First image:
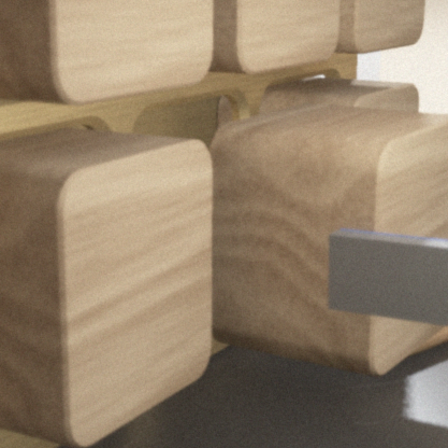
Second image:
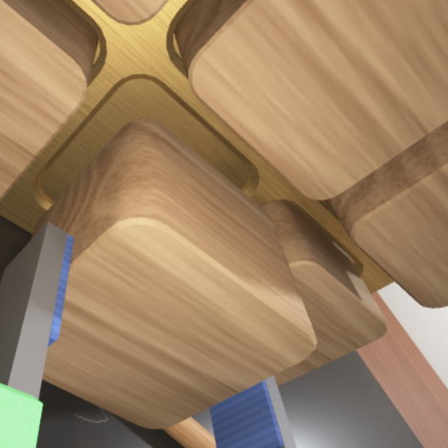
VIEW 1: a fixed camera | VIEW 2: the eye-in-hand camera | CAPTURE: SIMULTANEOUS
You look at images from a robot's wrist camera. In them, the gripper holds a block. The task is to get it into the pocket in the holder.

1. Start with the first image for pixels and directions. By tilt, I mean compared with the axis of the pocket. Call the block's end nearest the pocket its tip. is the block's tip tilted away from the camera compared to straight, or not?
yes

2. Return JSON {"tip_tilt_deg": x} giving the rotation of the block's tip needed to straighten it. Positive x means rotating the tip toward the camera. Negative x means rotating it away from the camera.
{"tip_tilt_deg": 3}

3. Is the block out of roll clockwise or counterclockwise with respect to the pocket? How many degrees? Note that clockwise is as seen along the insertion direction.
counterclockwise, 1°

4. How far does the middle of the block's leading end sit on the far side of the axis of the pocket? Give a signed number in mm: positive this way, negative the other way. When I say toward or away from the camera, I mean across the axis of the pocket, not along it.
1.9

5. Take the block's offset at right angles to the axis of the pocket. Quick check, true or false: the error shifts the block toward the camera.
False

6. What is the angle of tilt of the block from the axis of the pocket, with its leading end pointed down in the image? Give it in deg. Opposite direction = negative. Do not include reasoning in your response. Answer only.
-1

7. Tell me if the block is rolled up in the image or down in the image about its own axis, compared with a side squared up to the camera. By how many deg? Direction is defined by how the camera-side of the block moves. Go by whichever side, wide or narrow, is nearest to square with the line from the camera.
down, 16°
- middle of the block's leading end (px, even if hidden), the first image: (264, 218)
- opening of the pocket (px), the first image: (194, 211)
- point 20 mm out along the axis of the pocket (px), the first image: (264, 220)
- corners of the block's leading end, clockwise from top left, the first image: (208, 130), (315, 102), (310, 290), (209, 345)
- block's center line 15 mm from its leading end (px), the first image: (317, 226)
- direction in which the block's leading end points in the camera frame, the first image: [-0.84, -0.16, 0.51]
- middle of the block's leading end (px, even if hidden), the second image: (150, 227)
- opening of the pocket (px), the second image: (143, 187)
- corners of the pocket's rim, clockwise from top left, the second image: (137, 69), (263, 181), (148, 269), (28, 193)
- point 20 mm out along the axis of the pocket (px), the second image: (145, 225)
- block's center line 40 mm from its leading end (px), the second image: (149, 339)
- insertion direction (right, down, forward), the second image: [0.01, -0.62, 0.79]
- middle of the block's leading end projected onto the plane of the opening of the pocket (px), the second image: (148, 190)
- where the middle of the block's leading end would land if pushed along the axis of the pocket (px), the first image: (198, 209)

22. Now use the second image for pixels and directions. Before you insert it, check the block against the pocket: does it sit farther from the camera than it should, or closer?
Farther

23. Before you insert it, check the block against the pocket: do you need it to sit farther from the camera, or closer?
Closer
